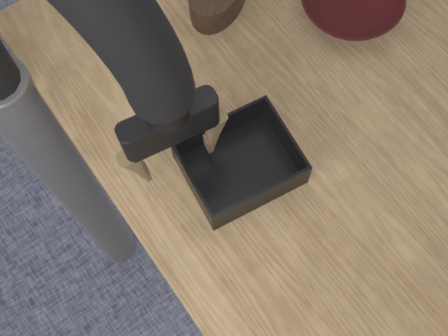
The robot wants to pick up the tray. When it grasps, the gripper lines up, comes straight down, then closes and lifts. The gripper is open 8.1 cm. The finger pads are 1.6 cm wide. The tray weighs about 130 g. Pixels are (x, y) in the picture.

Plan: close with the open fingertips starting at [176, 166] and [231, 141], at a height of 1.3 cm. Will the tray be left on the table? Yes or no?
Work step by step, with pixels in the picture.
Way in: clear.
The fingers overlap it by 3.8 cm from their tips.
Width at the pads: 0.5 cm
Once gripped, the pads press on it head-on.
Weight: about 130 g
Center of mass: [240, 164], 7.9 cm horizontally from the middle of where it's gripped
The pads can hold that.
Answer: No
